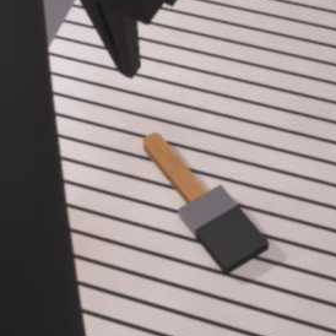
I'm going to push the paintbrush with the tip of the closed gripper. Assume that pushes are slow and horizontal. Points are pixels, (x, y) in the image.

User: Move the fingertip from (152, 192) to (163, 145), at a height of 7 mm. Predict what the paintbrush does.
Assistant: It slides, and turns clockwise by about 15° (seen from above).
